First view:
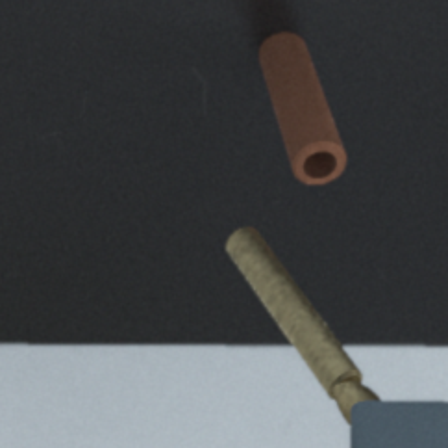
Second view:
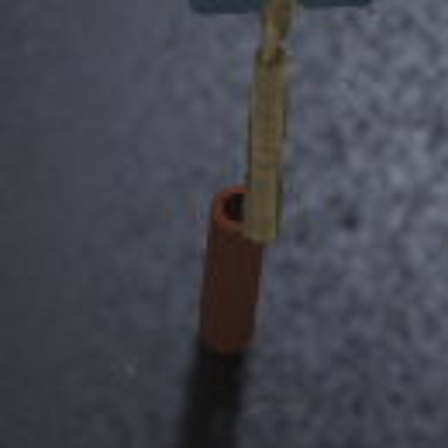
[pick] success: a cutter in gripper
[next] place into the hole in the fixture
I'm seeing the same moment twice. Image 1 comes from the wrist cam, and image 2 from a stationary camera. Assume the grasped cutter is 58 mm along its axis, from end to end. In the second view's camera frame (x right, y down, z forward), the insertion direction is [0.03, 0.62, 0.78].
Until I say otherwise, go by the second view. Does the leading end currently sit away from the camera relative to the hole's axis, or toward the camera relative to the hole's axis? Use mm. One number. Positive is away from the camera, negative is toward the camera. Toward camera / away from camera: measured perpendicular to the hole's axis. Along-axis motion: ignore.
-11.8

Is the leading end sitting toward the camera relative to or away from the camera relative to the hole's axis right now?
toward

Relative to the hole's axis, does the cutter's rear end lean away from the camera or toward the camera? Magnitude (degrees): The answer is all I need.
16 degrees away

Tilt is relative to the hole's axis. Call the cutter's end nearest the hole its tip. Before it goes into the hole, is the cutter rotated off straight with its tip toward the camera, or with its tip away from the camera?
It's rotated with its tip toward the camera.
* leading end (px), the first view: (241, 239)
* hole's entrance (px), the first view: (320, 165)
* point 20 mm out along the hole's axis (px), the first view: (355, 271)
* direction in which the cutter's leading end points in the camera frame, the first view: [-0.51, -0.55, 0.66]
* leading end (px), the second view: (260, 234)
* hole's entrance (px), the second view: (240, 207)
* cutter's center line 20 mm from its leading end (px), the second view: (269, 95)
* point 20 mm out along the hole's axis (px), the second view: (252, 107)
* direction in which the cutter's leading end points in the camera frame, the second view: [0.03, 0.82, 0.58]
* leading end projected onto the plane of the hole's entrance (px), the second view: (253, 288)
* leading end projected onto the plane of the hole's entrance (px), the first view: (227, 180)

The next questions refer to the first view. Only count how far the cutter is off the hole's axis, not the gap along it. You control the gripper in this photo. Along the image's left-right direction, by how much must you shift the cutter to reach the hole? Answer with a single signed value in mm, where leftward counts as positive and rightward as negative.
-12.0 mm

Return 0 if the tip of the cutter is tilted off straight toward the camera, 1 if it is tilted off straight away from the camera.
0
